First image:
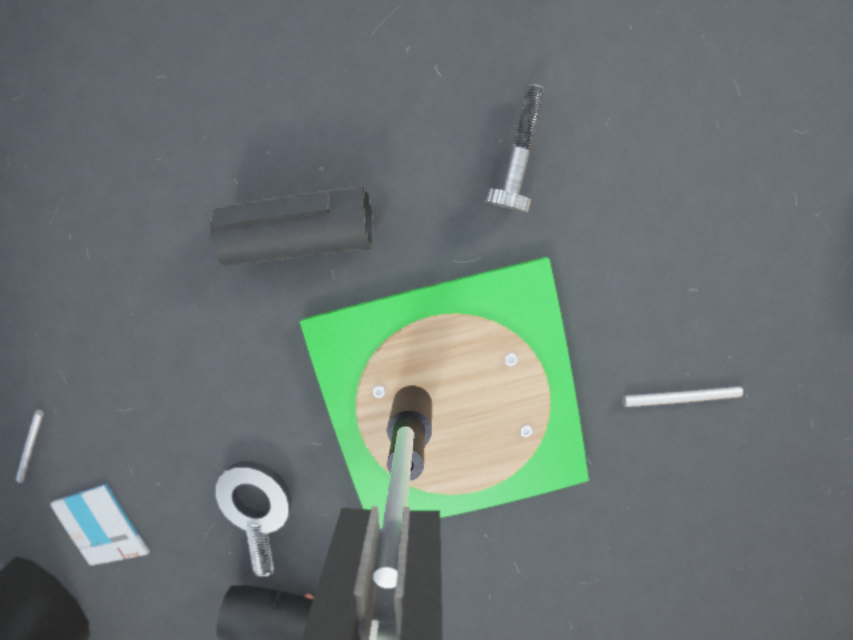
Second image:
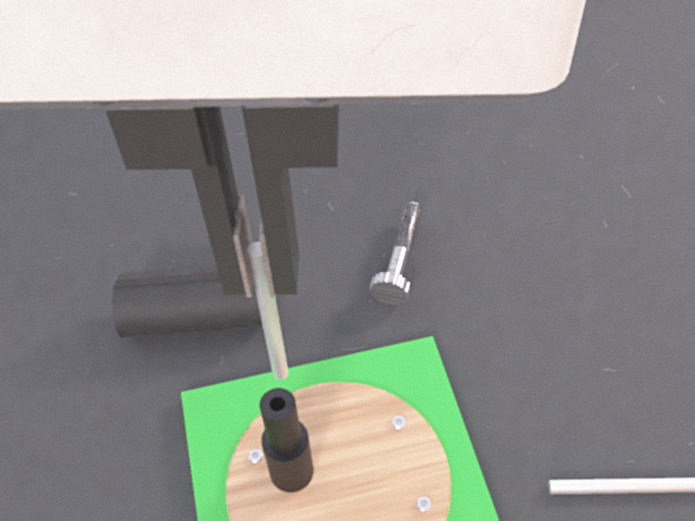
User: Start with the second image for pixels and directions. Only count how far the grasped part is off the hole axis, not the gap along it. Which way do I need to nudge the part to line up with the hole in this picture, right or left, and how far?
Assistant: Left, 2.5 mm
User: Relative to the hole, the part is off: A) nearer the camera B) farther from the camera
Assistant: B
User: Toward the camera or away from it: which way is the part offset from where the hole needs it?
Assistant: Away
